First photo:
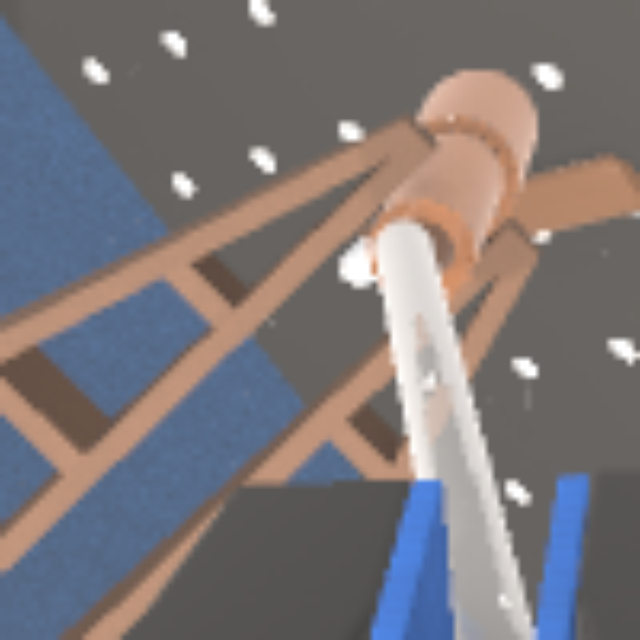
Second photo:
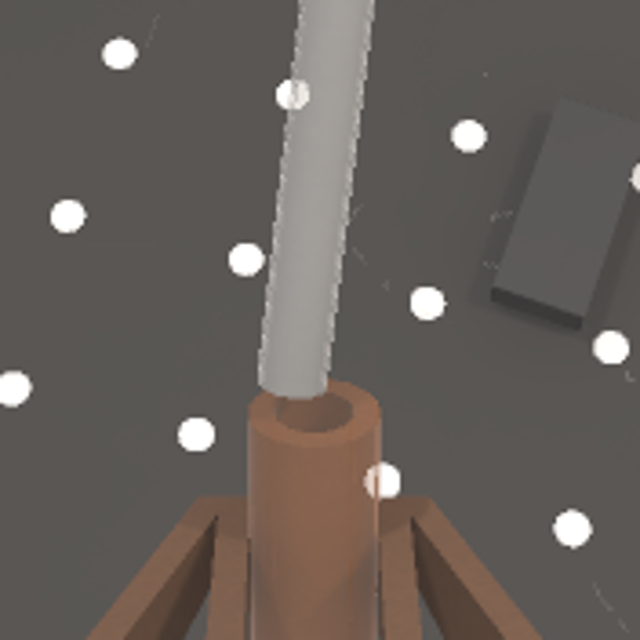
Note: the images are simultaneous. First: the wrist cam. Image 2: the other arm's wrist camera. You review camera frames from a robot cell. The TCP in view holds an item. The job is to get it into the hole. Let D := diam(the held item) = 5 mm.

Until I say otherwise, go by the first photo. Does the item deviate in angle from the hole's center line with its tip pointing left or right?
left
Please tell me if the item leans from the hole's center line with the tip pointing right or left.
left
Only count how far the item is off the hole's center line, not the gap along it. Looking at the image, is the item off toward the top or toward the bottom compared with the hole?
It's off toward the top of the image.
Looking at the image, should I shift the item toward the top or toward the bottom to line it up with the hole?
Shift it toward the bottom of the image.
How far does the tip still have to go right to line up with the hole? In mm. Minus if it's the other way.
1
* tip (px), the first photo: (402, 247)
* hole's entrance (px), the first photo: (421, 252)
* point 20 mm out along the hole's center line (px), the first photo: (395, 308)
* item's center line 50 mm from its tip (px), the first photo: (437, 402)
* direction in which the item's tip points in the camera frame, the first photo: [-0.15, -0.19, 0.97]
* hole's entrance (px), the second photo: (314, 411)
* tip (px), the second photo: (291, 383)
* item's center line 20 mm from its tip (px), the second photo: (323, 121)
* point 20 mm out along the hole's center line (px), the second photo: (315, 163)
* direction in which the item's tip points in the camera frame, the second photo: [-0.11, 0.94, 0.31]
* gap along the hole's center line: 3 mm
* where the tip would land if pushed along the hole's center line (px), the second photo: (291, 413)
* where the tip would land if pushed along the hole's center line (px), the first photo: (406, 241)
